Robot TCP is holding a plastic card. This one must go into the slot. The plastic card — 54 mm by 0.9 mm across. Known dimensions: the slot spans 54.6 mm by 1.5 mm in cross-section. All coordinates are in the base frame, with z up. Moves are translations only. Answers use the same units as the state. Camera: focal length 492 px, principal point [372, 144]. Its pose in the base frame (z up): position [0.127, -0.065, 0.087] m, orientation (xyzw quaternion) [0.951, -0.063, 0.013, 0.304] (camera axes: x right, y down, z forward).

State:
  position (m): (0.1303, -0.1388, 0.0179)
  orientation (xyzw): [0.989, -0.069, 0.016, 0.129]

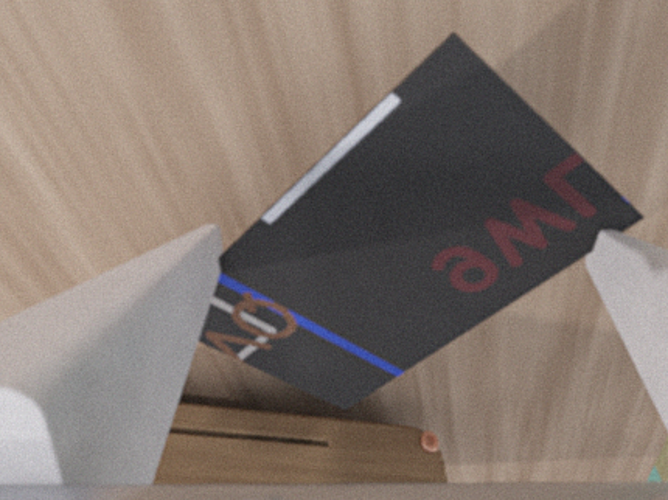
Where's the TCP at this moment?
(0.1303, -0.1388, 0.0179)
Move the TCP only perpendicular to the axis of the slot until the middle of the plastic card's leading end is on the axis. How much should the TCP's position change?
(0.0018, -0.0008, -0.0047)
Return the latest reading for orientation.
[0.989, -0.069, 0.016, 0.129]
